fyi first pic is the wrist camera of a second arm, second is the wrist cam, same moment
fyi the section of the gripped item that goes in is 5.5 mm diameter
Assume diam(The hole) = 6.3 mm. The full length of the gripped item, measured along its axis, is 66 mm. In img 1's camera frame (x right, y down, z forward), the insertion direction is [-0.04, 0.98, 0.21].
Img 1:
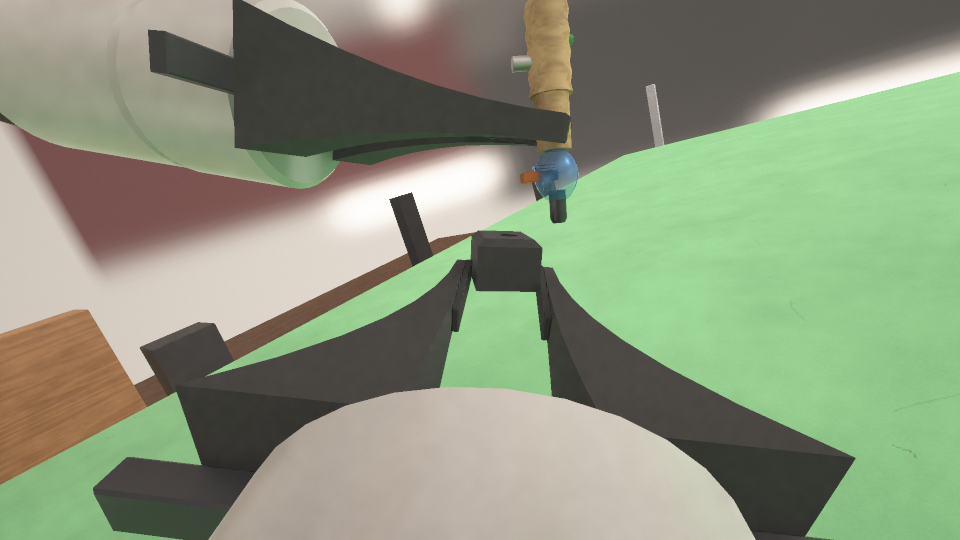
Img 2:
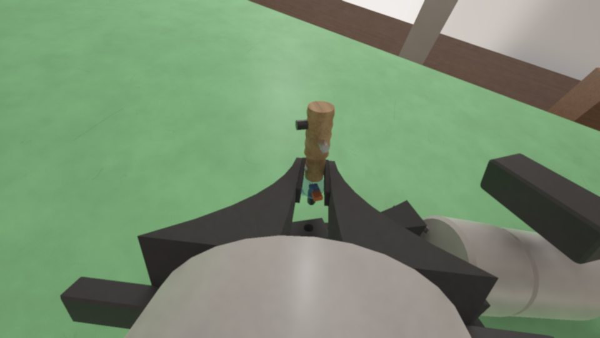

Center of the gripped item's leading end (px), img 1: (558, 222)
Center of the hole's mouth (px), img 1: (508, 235)
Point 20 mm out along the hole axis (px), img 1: (511, 176)
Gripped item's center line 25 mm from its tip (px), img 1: (554, 145)
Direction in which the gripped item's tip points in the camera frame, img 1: [0.10, 0.98, 0.18]
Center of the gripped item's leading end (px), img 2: (311, 202)
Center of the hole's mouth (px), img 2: (308, 227)
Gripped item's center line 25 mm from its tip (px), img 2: (314, 173)
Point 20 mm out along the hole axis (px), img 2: (311, 201)
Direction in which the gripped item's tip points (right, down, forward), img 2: [-0.04, 0.77, 0.64]
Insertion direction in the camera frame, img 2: [-0.06, 0.85, 0.52]
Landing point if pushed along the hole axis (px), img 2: (310, 209)
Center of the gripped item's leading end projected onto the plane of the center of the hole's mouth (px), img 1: (557, 238)
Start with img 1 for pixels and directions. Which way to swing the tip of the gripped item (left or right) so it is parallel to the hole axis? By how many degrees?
8 degrees left
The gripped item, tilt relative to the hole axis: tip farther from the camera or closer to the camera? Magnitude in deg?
1 degree closer
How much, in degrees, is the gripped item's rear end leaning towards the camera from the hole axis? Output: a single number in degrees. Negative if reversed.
-1
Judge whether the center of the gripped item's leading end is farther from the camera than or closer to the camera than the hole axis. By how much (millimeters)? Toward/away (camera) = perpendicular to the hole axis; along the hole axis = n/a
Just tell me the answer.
2 mm closer
